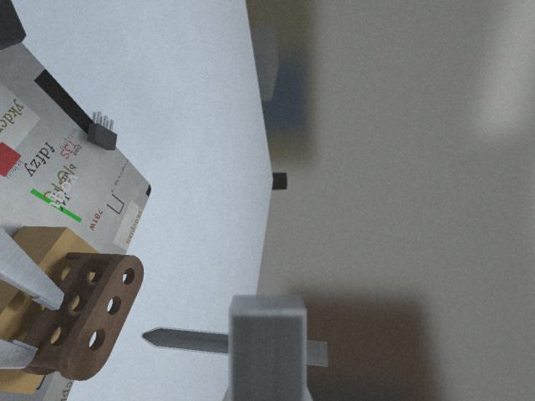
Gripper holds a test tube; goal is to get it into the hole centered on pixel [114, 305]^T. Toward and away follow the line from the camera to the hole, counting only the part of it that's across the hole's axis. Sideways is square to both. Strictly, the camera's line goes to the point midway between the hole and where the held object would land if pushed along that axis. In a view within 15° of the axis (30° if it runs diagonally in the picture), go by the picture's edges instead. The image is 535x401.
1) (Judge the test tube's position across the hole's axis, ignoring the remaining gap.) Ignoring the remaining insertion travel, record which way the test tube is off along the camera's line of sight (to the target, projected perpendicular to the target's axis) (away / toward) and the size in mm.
Toward, 3.7 mm
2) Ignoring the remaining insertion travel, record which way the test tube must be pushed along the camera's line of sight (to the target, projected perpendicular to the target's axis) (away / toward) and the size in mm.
Away, 3.7 mm
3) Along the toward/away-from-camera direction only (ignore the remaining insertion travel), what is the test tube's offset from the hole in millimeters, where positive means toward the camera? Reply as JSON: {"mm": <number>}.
{"mm": 3.7}
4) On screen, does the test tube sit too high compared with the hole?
No
